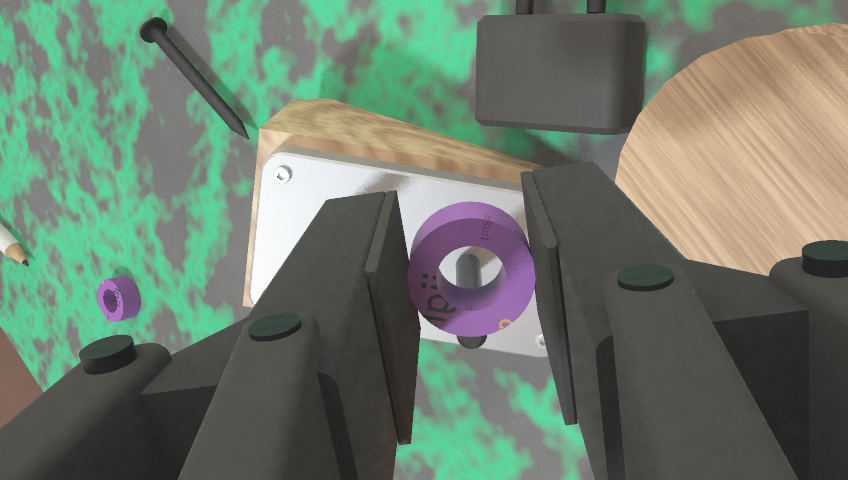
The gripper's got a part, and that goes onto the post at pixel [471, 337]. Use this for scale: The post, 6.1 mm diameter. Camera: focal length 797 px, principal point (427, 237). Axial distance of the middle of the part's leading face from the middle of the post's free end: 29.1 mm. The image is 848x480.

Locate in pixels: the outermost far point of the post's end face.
(472, 346)
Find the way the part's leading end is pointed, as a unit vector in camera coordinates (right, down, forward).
[0.03, -0.33, 0.94]
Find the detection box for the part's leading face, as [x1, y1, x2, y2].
[410, 201, 529, 312]
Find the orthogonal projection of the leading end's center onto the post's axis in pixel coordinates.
(476, 416)
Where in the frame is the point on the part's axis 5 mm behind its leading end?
(470, 270)
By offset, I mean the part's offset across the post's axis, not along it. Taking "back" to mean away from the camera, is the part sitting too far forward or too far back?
too far forward
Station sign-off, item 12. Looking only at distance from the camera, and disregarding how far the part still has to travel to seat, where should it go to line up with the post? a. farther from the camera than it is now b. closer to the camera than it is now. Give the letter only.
a
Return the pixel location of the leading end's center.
(470, 258)
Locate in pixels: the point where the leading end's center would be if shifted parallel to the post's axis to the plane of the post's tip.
(466, 204)
